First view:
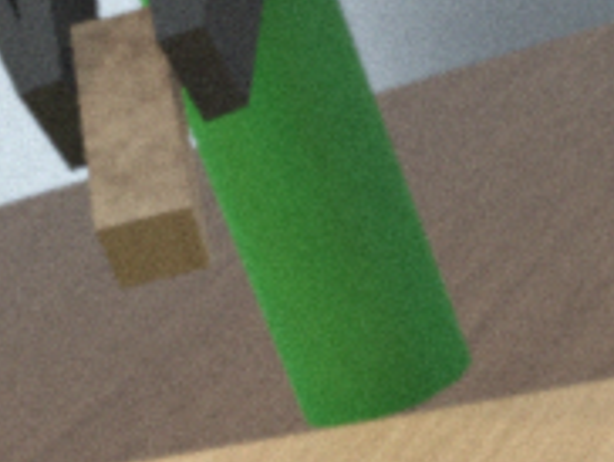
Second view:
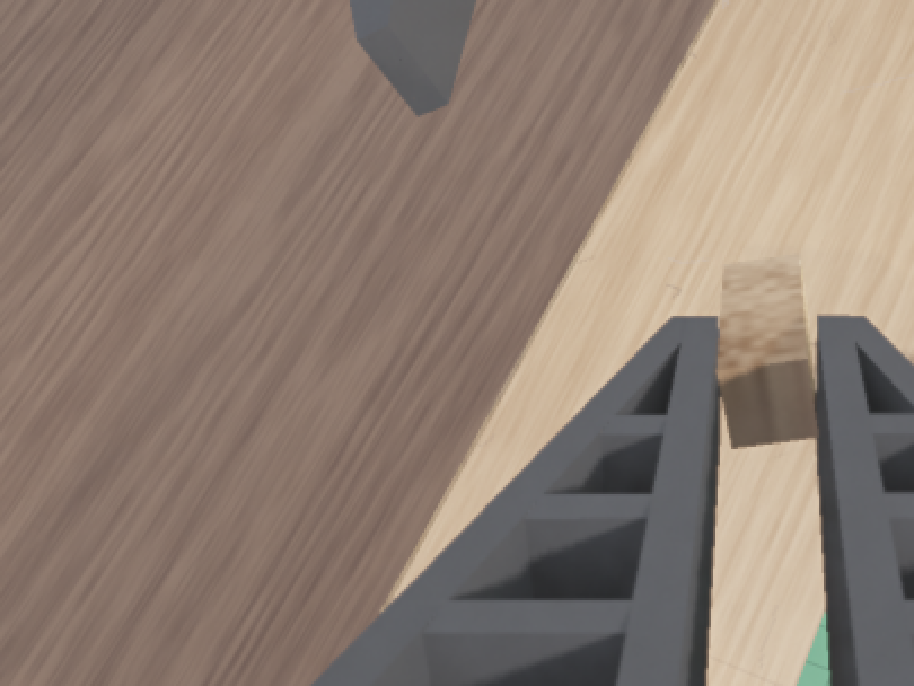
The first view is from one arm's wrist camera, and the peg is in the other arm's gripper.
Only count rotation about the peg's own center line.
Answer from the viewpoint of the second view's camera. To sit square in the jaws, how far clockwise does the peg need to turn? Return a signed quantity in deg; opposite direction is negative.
8

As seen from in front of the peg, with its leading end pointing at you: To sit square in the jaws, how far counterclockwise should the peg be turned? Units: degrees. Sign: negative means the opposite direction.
8

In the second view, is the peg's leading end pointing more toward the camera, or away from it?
Away
